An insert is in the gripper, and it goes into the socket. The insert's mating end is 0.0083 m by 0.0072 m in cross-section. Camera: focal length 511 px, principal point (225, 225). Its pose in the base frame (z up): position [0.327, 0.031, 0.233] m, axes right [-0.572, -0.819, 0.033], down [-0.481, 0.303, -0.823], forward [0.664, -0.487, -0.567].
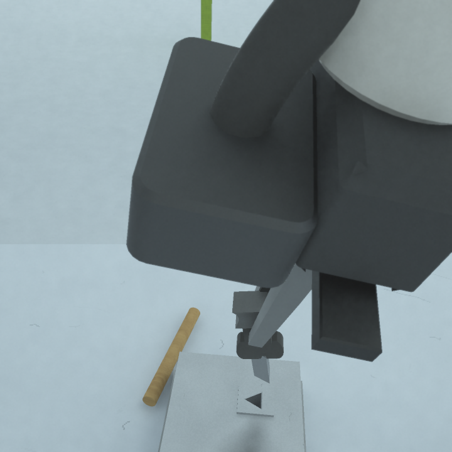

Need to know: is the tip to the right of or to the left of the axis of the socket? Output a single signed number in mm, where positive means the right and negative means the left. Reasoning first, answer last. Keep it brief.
Tip at (264, 375), socket at (255, 399)
Gap along the axis ≈ 18.0 mm
Pushed straight in, it lands at (261, 400)
Its miss has a component of 5.9 px to the right
Scale that way ≈ 2.09 px/mm
Offset = 5.9 / 2.09 = 2.8 mm
Answer: 2.8
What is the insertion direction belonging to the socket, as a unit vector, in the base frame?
[0.00, 0.00, -1.00]
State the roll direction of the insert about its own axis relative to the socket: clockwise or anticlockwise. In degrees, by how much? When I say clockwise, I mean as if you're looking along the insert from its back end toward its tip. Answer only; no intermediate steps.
0°
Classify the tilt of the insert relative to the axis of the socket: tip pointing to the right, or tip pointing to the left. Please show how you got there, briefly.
Tip at (264, 375)
50 mm back along its center line: (253, 305)
If it were straight, that would be at (274, 295)
The difference has a component of 18.8 px to the left
At about 2.5 px/mm, that's 18.8 / 2.5 = 7.5 mm
Its back end leans asin(7.5 / 50) = 9° that way, so its tip points to the right
Answer: right
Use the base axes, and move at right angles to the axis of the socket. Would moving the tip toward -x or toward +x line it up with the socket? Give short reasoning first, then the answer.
Move to the right ≈ -2.8 mm, along [-0.69, -0.73, 0.00]
Move away from the viewer ≈ 0.0 mm, along [0.73, -0.69, 0.00]
x: -2.8 × -0.69 + 0.0 × 0.73 = 1.9 mm
Answer: +x
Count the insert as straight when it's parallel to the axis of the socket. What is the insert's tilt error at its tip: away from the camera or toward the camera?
The tip is off by 7° away from the camera.
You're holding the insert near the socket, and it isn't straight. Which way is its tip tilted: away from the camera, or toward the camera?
away
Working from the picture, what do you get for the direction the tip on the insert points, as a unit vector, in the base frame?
[-0.01, -0.20, -0.98]
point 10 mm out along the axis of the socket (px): (257, 386)
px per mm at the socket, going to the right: 2.1
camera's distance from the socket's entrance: 26.1 cm
